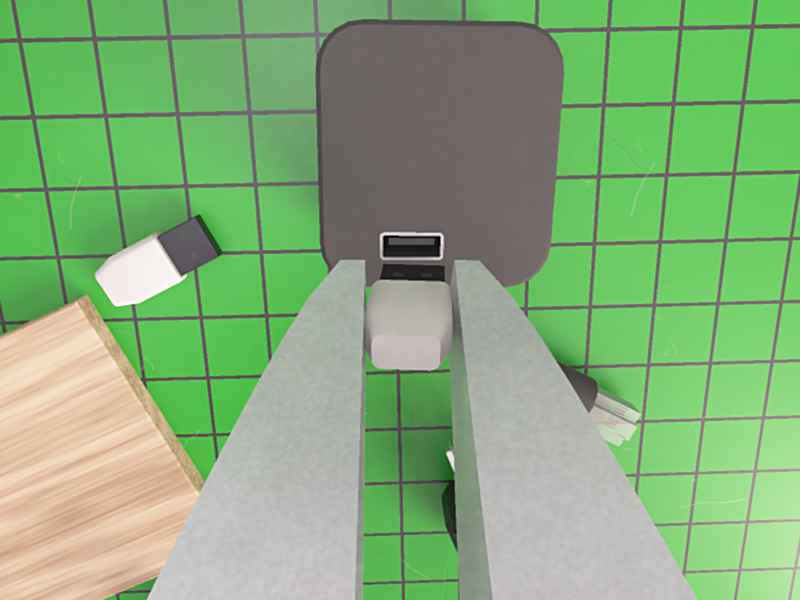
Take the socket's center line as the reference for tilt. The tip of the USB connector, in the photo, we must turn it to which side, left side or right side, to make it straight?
left
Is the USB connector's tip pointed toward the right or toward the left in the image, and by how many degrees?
Toward the right, 5°
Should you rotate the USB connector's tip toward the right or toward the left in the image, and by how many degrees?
Toward the left, 5°
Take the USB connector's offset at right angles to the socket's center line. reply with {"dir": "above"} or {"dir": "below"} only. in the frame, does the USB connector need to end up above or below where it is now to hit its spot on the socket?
{"dir": "above"}
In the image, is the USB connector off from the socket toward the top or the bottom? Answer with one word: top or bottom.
bottom
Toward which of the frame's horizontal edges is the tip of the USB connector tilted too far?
Toward the top edge
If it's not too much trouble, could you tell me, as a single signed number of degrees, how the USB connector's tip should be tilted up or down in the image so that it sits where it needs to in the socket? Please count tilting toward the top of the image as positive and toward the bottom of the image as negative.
-7°
